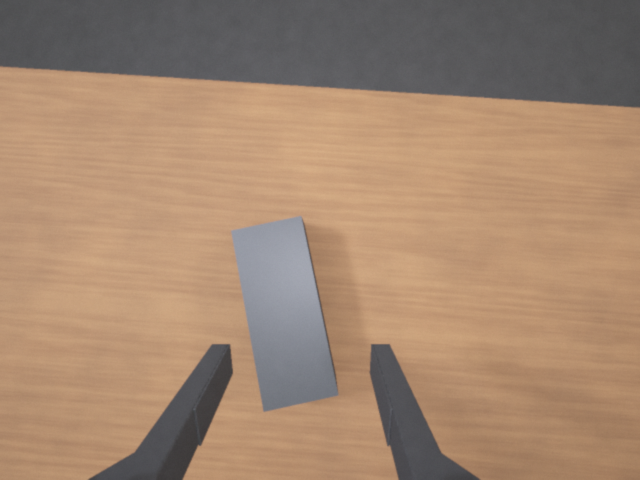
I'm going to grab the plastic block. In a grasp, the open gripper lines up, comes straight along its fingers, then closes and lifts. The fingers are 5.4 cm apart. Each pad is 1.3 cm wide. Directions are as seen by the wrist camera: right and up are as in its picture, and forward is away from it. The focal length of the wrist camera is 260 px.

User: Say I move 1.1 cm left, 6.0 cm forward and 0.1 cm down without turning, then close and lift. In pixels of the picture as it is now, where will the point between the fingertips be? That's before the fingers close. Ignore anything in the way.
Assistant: (289, 315)

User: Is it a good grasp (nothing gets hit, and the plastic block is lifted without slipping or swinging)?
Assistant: Yes.

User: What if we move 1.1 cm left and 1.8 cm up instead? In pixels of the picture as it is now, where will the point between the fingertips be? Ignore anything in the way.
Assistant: (271, 312)

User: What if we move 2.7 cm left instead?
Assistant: (230, 358)

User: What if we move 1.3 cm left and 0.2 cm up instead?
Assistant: (267, 352)
